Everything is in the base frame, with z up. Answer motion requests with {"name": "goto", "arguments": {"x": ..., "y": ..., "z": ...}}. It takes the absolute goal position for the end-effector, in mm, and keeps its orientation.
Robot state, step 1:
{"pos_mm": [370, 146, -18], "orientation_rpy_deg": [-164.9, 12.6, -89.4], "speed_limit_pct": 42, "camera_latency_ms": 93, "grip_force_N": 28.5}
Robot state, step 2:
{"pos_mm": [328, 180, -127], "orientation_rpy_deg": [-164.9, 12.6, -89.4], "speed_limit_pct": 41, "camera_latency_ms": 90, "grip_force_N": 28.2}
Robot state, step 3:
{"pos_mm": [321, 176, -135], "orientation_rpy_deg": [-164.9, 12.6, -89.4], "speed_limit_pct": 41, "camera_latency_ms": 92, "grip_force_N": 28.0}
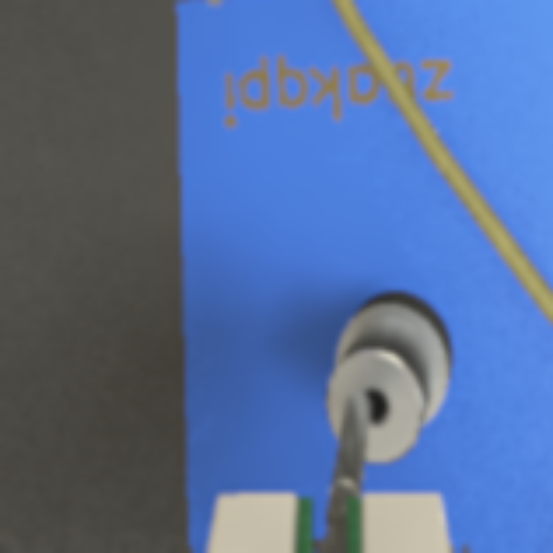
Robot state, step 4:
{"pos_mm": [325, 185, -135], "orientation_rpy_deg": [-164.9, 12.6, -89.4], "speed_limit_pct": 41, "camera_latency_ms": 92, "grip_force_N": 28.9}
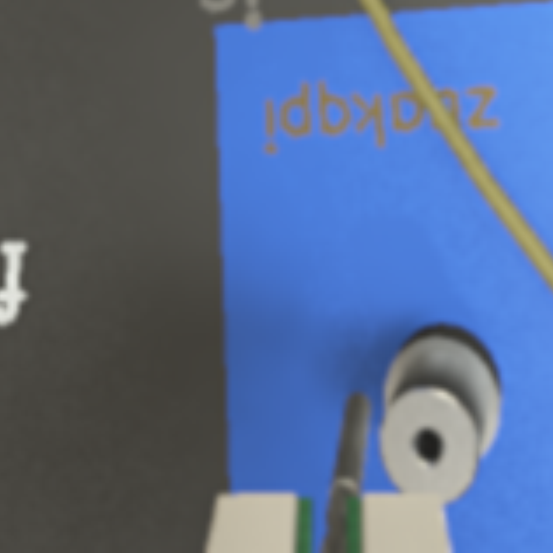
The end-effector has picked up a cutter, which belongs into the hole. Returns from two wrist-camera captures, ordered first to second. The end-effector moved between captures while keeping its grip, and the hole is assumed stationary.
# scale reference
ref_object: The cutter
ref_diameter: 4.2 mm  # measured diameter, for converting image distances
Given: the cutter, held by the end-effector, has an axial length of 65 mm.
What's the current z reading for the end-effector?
-135 mm
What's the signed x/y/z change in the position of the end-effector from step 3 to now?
[4, 9, 0]
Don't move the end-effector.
{"name": "goto", "arguments": {"x": 325, "y": 185, "z": -135}}
